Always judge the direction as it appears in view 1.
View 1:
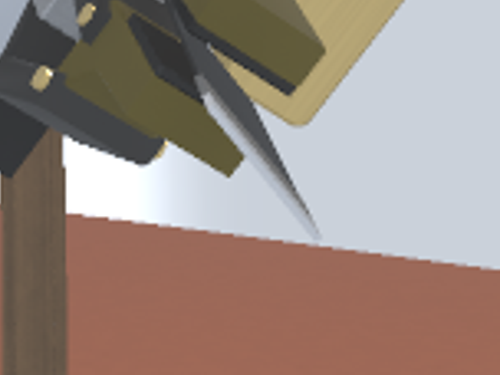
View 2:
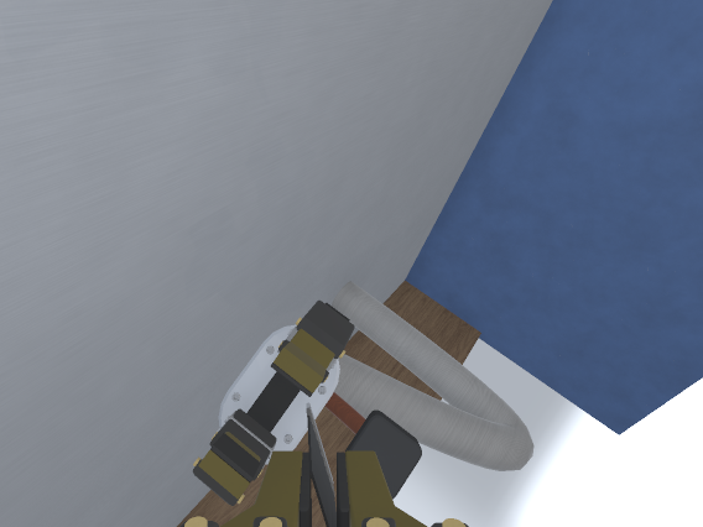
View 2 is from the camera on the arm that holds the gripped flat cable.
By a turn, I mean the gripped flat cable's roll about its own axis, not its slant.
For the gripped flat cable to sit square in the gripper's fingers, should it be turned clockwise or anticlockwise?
Anticlockwise
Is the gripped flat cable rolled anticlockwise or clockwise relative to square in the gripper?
Clockwise
